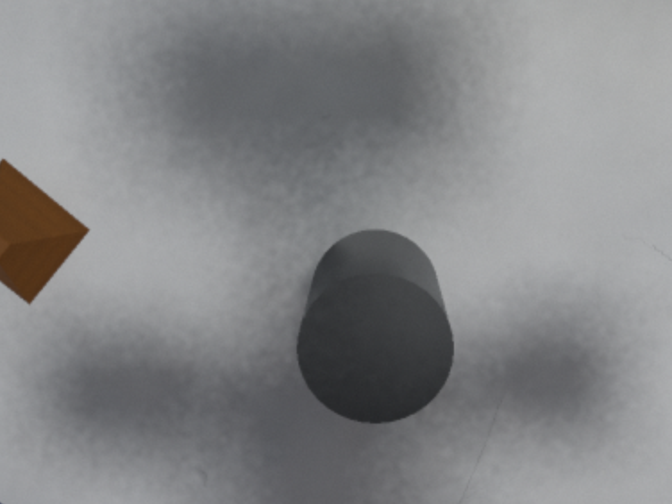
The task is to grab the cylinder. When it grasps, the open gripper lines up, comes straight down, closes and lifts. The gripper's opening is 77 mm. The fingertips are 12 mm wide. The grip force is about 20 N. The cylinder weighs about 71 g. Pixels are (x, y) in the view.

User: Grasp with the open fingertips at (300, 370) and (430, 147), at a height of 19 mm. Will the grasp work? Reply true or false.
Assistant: true
